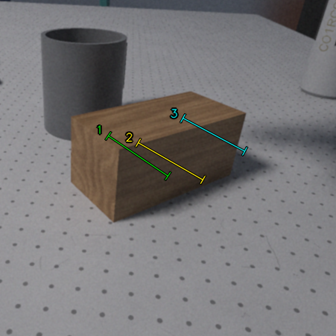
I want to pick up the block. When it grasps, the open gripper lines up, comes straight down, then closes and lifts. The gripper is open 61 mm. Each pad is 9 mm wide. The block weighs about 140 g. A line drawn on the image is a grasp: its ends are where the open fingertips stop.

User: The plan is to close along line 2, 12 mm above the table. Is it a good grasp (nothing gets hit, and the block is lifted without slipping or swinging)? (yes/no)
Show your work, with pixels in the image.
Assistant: Open fingertips: (138, 142) and (202, 179)
Way in: clear.
The fingers overlap it by 36 mm from their tips.
Width at the pads: 52 mm
Once gripped, the pads press on it about 10° from head-on.
Weight: about 140 g
Center of mass: (157, 148), 11 mm horizontally from the middle of where it's gripped
The pads can hold that.
Answer: yes
